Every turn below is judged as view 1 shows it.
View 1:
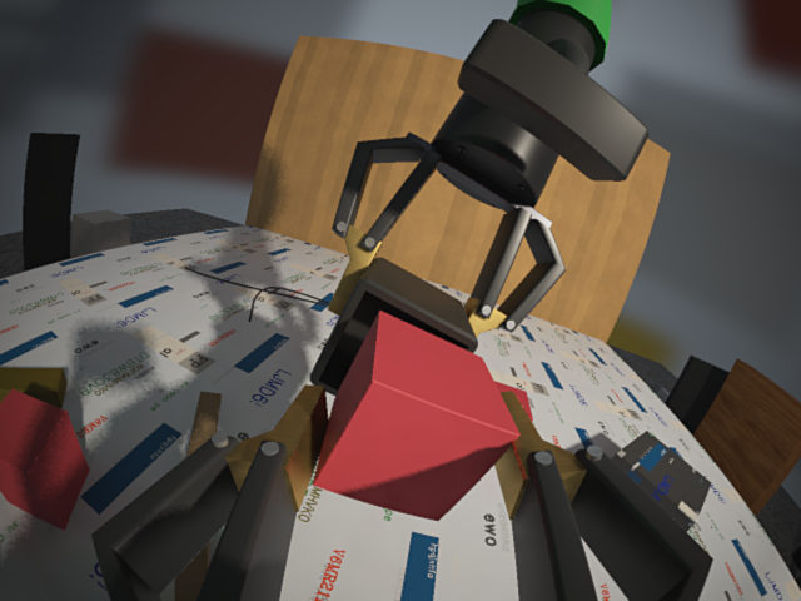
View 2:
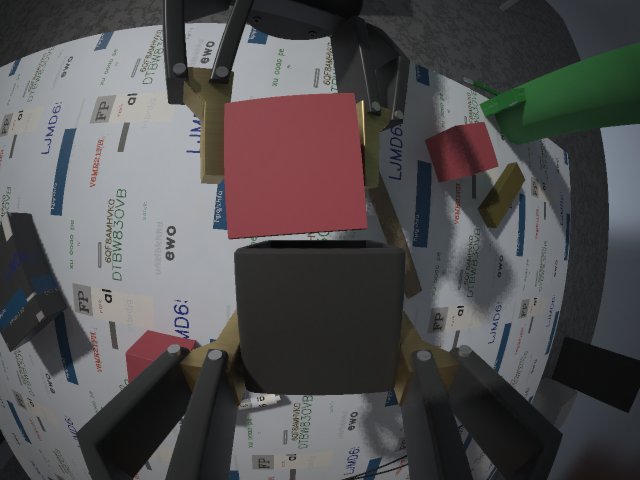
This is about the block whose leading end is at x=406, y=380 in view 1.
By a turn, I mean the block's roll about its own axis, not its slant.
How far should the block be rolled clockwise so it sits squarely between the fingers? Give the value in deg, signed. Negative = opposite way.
-26
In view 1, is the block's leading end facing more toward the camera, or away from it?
away
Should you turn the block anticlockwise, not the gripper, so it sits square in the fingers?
yes
